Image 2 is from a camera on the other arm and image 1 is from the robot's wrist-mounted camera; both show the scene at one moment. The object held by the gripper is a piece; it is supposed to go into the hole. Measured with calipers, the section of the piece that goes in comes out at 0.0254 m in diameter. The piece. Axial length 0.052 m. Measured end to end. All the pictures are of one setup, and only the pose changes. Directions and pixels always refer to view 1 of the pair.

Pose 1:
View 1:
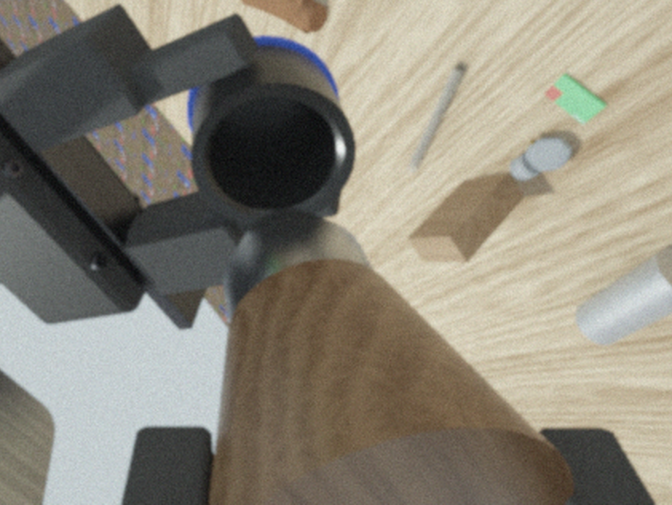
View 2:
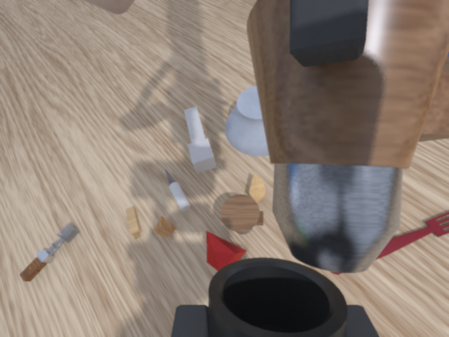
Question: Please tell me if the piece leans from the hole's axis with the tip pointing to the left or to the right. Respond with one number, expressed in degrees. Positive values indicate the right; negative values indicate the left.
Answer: -5.8
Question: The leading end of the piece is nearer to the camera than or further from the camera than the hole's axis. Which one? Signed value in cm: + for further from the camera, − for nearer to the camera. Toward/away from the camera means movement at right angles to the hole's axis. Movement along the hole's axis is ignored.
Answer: 1.2

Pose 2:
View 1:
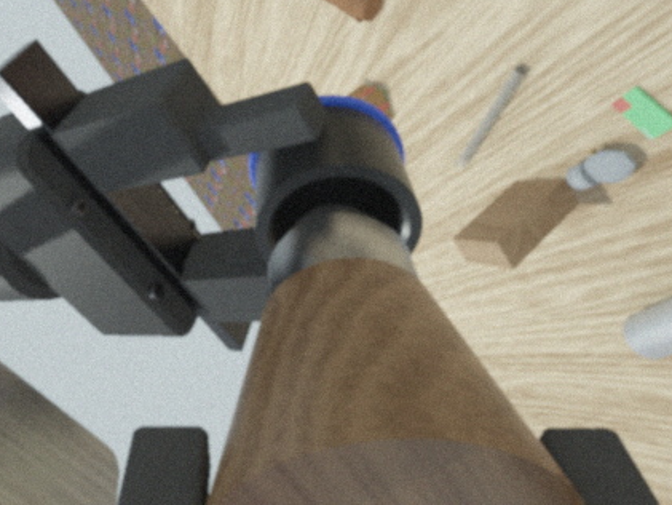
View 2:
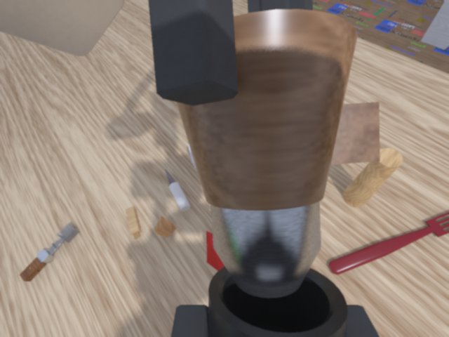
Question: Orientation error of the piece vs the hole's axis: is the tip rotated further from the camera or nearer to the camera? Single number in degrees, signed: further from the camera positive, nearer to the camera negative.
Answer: 4.2
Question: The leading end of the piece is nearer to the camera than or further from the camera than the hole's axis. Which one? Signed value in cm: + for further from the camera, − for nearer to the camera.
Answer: -0.2

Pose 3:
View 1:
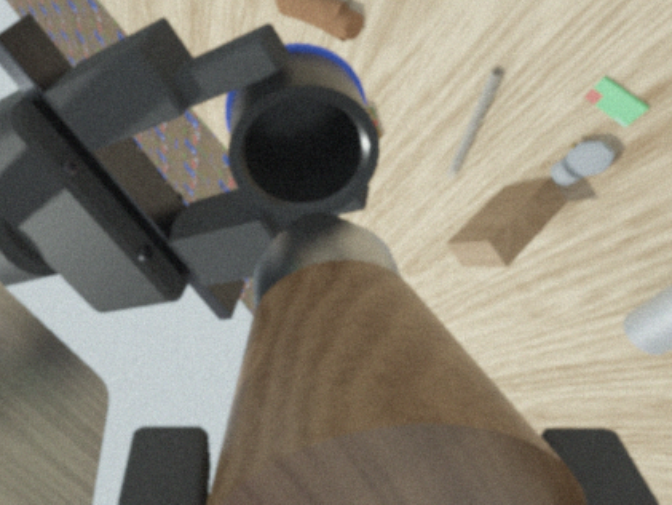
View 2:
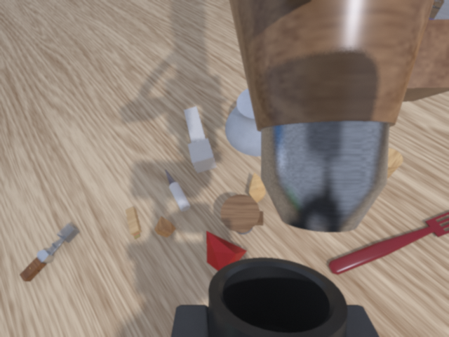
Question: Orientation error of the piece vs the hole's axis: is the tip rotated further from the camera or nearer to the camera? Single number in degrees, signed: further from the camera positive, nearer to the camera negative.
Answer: 1.0
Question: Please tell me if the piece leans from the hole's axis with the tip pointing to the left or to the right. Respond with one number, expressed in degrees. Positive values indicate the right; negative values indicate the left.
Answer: -2.1
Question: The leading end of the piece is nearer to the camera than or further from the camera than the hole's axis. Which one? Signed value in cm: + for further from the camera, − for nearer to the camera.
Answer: 0.9

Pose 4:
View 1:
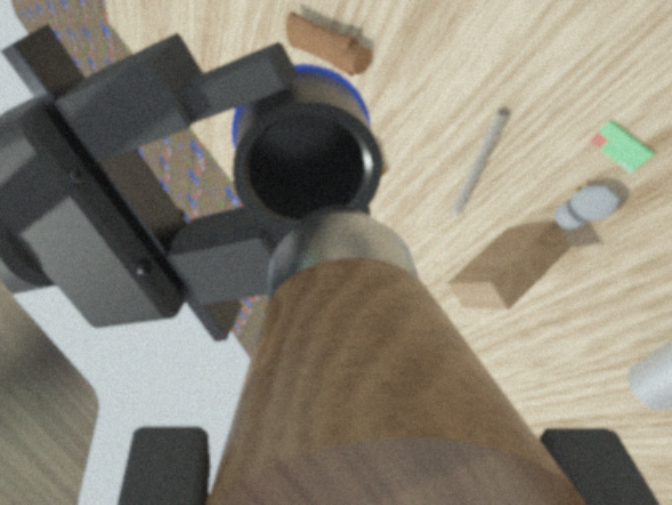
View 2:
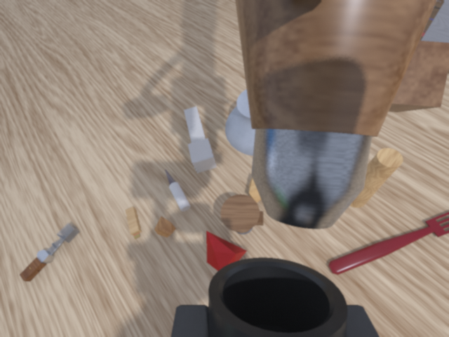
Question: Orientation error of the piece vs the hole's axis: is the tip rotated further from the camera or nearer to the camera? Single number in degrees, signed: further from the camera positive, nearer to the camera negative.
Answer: -4.6
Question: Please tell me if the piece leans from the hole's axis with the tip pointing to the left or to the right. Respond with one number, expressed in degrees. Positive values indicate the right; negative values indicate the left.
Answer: 1.2
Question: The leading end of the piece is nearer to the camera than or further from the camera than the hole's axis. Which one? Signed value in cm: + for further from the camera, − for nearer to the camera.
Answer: 0.5
